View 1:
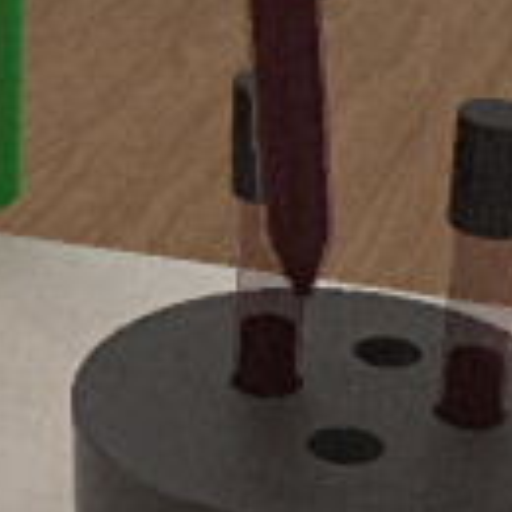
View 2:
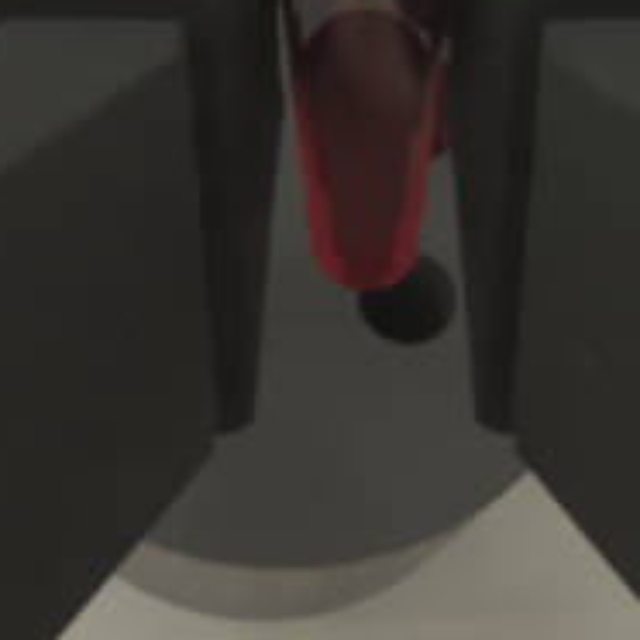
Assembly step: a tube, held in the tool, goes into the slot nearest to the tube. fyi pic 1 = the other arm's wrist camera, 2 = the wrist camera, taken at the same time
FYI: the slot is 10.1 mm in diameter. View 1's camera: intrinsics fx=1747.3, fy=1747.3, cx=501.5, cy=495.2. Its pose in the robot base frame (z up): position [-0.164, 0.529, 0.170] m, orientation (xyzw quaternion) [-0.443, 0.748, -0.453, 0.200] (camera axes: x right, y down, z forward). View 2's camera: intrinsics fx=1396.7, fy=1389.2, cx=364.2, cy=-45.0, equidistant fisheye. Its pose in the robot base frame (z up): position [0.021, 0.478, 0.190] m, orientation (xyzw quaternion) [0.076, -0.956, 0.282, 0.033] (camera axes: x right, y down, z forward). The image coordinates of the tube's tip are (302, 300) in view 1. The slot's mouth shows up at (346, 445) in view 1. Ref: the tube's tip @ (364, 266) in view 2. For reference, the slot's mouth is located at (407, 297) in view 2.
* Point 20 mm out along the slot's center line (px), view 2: (437, 225)
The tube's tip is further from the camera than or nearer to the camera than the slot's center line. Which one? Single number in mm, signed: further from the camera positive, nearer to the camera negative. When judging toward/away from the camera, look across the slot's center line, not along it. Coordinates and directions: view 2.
-5
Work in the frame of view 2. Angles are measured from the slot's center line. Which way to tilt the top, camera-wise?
Away from the camera.
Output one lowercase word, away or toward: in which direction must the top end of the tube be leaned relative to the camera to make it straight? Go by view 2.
away
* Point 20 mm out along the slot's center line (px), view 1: (355, 304)
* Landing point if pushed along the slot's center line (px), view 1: (296, 431)
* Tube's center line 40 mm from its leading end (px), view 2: (364, 78)
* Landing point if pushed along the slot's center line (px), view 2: (344, 329)
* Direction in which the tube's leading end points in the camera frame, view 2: [0.00, 0.49, 0.87]
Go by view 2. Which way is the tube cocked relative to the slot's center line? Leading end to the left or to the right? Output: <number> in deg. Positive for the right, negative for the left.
5
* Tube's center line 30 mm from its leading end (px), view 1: (287, 60)
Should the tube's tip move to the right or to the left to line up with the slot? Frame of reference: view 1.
Right
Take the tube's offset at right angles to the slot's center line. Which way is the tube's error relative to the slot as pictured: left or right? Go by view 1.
Left
